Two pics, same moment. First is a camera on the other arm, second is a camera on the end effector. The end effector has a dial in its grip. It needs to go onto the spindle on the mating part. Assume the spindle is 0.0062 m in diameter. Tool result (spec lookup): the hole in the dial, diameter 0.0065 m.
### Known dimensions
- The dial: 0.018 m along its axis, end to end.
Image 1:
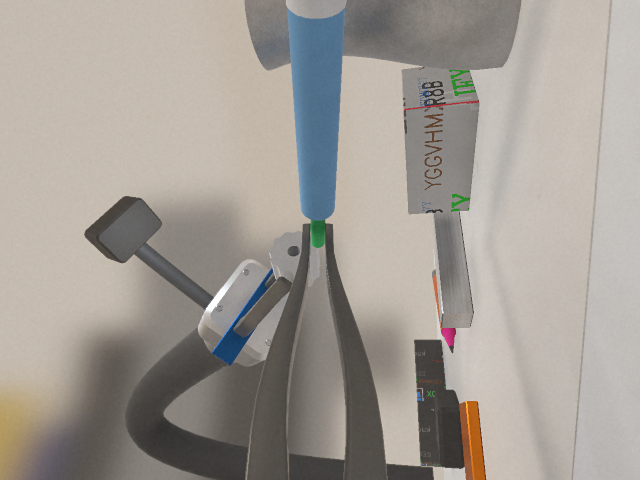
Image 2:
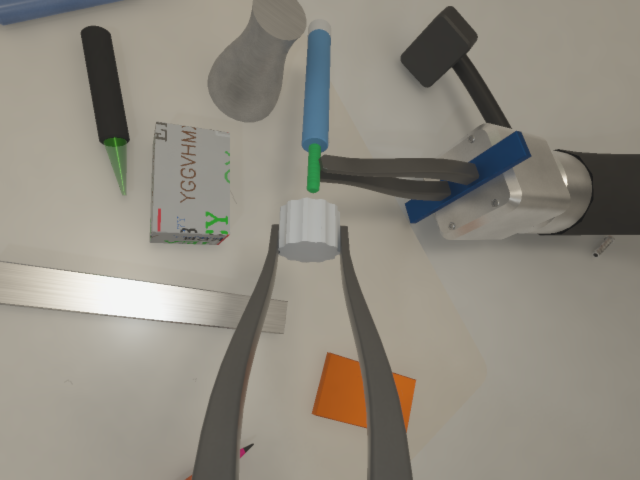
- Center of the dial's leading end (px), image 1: [293, 251]
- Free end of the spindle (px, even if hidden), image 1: [318, 243]
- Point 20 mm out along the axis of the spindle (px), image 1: [318, 264]
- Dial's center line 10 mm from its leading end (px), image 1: [295, 261]
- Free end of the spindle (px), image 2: [313, 190]
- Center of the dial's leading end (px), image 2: [309, 211]
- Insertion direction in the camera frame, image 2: [0.03, -0.90, 0.44]
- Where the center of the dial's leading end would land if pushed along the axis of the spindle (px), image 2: [311, 172]
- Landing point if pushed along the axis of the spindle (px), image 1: [291, 228]
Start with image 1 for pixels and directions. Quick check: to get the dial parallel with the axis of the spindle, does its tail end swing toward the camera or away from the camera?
Away
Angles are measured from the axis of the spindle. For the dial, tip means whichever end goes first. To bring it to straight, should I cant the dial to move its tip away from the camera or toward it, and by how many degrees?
Tip toward the camera, 2.9°
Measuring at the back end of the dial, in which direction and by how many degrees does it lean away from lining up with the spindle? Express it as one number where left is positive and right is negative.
-2.7°
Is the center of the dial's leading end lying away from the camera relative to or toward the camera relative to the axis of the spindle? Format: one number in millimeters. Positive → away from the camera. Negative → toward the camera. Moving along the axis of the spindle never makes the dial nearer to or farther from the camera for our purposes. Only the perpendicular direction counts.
8.6
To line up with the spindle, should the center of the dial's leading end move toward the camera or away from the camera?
Toward
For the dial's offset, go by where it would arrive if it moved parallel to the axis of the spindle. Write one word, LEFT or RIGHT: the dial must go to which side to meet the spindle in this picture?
RIGHT
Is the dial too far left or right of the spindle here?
left
